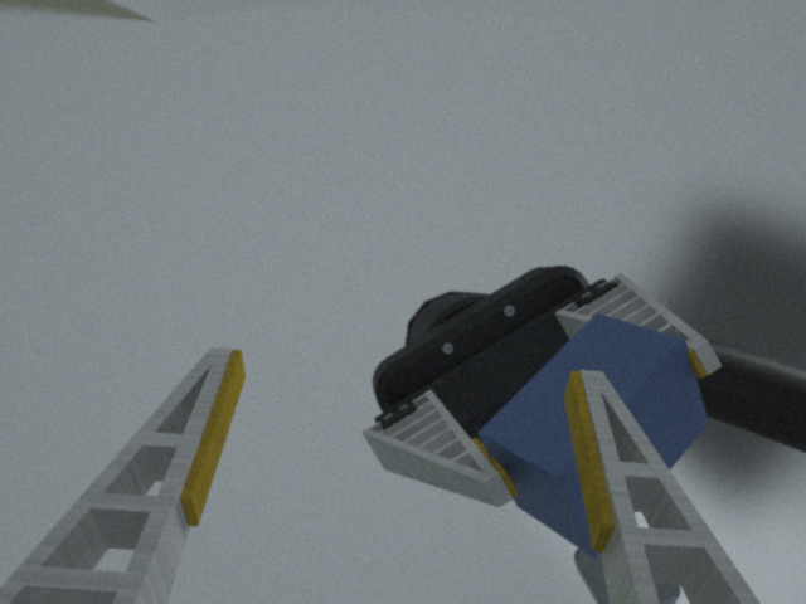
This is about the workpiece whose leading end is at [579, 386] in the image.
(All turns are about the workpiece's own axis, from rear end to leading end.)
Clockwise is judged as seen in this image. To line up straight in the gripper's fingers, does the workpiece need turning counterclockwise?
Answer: no
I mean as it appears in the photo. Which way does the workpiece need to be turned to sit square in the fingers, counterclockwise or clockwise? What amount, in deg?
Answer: clockwise, 18°
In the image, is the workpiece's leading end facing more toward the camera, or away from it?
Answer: toward
